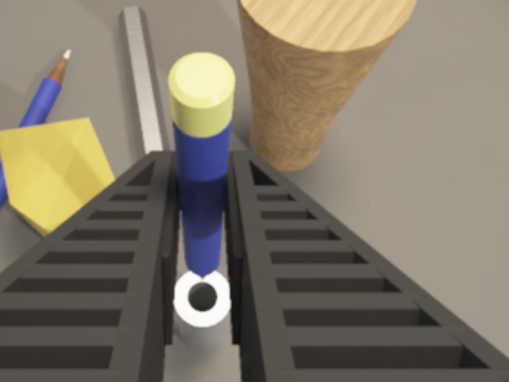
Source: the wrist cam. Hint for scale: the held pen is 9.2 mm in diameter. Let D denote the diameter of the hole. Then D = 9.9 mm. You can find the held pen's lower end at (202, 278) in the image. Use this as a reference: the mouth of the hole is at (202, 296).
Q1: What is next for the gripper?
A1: It's lined up and straight, so push it straight in.

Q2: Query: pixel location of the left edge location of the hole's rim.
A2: (186, 296)

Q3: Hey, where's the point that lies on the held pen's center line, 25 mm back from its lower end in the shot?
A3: (202, 252)

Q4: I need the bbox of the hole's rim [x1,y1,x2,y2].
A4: [186, 281, 218, 312]

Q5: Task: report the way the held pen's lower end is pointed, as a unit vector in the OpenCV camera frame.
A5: [0.00, 0.49, 0.87]

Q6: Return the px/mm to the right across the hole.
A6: 3.2

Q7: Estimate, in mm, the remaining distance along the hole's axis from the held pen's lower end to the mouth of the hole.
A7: Can't tell exactly from nearly end-on: roughly 9 to 31 mm. A look from the side would help.

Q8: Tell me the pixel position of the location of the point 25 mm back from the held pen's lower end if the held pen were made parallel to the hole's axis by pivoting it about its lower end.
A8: (202, 252)

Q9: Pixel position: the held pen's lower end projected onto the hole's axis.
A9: (202, 279)

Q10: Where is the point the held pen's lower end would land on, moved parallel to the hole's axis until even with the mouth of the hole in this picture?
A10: (202, 296)

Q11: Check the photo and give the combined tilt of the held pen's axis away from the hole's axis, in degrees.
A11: 0

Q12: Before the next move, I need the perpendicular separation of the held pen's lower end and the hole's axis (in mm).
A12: 0.0
